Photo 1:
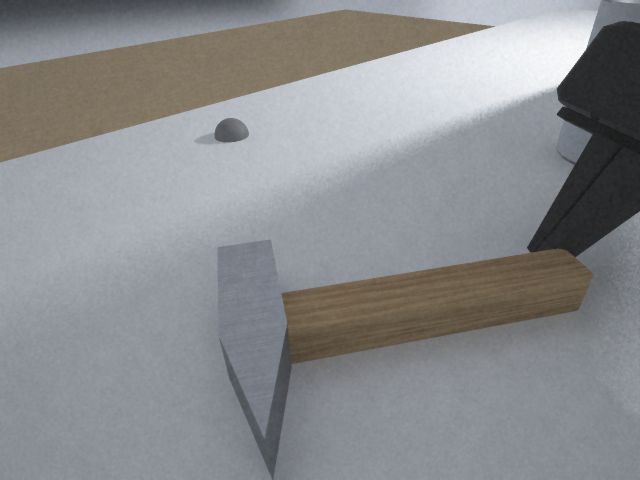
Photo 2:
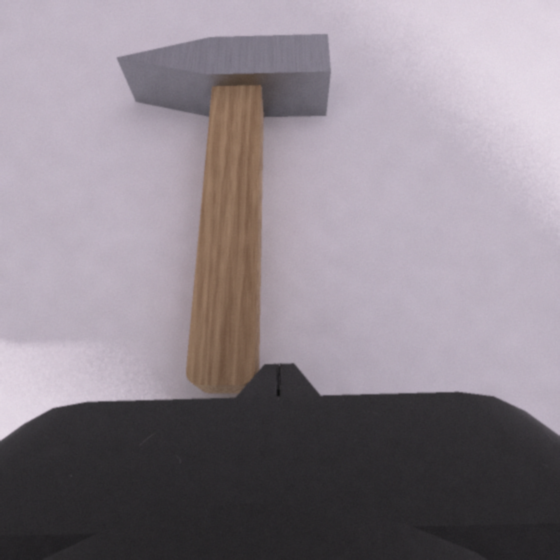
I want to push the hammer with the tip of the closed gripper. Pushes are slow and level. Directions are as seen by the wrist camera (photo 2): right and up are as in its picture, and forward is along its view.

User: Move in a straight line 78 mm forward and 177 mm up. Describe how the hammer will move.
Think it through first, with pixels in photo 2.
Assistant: The push goes from [280, 384] to [279, 53].
In photo 2, it goes mostly up.
The center of mass is at [245, 88]. Projected to the push's height, it's at [246, 99].
The push's line passes right of the center of mass.
Pushing up, right of the center of mass, turns it counterclockwise.
Answer: It slides, and turns counterclockwise by about 30° (seen from above).

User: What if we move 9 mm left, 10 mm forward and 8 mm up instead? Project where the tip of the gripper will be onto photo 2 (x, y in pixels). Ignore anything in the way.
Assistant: [259, 359]

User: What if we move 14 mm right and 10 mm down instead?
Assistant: [315, 409]

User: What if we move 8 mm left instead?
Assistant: [261, 384]
